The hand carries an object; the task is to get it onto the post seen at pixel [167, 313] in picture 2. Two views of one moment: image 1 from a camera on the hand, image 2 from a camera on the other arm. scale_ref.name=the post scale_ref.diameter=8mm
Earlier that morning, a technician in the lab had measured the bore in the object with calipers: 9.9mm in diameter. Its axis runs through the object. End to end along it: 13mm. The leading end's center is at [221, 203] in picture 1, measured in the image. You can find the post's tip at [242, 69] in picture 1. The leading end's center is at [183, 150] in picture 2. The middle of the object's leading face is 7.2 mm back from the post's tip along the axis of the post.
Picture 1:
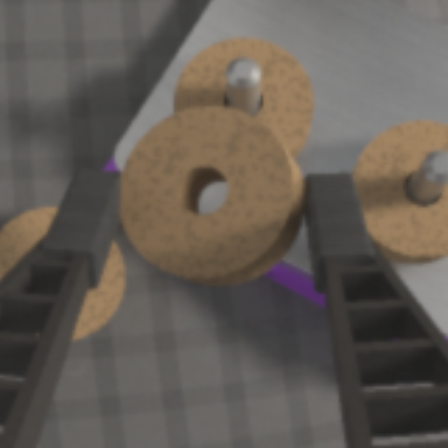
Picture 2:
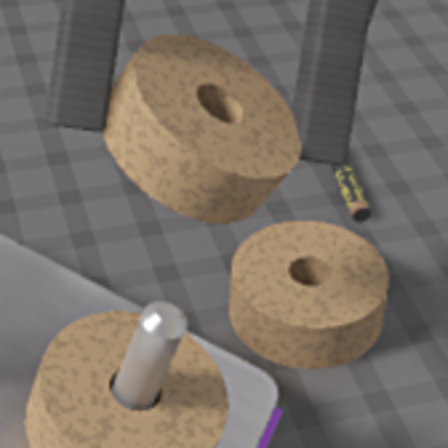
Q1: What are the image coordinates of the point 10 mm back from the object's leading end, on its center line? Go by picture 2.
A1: [211, 114]
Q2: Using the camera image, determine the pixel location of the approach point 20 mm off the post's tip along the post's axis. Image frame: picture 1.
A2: [242, 35]
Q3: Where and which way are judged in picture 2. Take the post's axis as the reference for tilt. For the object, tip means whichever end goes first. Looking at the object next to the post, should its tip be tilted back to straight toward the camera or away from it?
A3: Its tip should be tilted back away from the camera.
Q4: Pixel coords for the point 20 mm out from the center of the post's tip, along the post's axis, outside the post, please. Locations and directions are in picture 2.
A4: [201, 235]
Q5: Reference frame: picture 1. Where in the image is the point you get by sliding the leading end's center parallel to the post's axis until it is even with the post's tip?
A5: [222, 210]
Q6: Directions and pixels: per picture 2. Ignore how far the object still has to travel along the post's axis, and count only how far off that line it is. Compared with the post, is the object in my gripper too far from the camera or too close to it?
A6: It's too far from the camera.
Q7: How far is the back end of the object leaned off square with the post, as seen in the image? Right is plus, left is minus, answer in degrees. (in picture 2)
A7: 13.1°
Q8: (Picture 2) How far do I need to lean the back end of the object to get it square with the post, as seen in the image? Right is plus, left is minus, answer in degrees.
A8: -13.1°
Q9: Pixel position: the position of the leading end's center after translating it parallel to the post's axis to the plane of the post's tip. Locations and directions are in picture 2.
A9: [173, 177]
